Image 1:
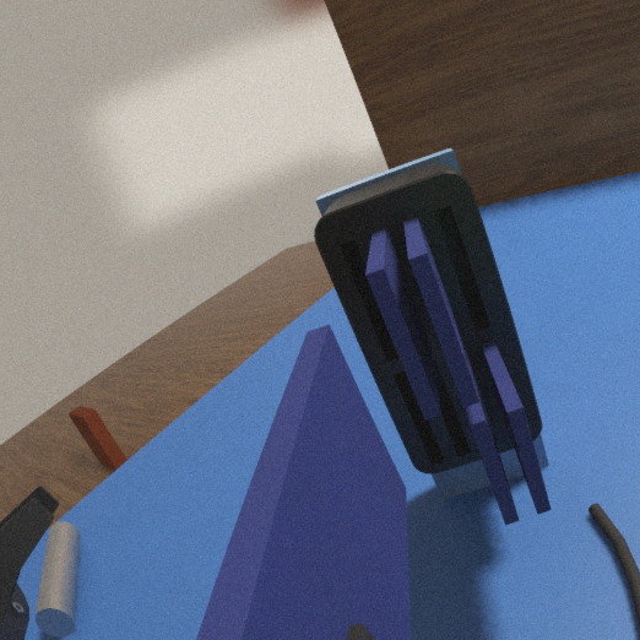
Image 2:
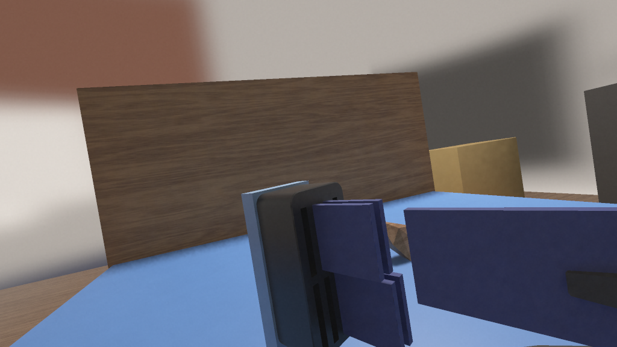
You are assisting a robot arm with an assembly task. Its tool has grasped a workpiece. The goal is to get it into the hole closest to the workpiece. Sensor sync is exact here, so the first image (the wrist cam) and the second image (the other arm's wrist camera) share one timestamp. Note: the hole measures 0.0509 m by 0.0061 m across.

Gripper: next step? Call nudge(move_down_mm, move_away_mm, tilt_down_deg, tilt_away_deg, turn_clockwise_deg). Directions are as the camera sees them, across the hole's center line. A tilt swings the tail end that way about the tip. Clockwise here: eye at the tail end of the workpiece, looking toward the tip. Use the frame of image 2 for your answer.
nudge(-0.1, 0.0, 0, 0, 0)
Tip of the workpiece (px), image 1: [360, 417]
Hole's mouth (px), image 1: [371, 303]
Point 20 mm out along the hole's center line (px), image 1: [369, 323]
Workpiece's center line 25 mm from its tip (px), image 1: [353, 485]
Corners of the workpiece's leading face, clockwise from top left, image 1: [307, 331], [329, 323], [406, 487], [386, 492]
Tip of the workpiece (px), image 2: [412, 255]
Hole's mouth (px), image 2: [308, 242]
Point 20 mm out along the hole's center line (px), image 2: [329, 244]
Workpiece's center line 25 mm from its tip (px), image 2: [464, 261]
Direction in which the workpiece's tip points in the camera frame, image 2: [-0.73, 0.10, 0.68]
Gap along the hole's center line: 77.7 mm
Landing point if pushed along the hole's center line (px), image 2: [308, 242]
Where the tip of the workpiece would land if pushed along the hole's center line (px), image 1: [372, 303]
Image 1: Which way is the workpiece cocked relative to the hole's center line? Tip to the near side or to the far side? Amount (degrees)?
0 degrees
